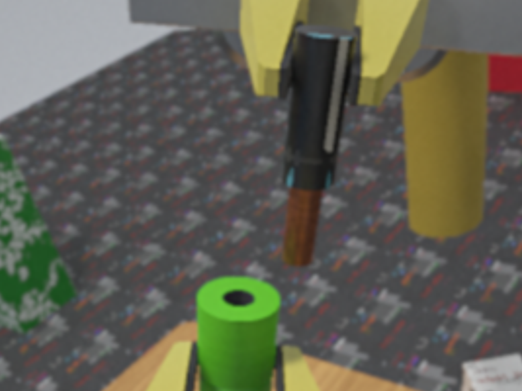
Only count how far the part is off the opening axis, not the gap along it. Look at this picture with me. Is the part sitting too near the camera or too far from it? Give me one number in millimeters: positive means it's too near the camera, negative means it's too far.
-3.8 mm
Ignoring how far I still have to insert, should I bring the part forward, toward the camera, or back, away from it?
I should bring it forward.
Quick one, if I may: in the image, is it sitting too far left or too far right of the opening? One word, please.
right
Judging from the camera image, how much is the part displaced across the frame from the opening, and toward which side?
9.6 mm toward the right
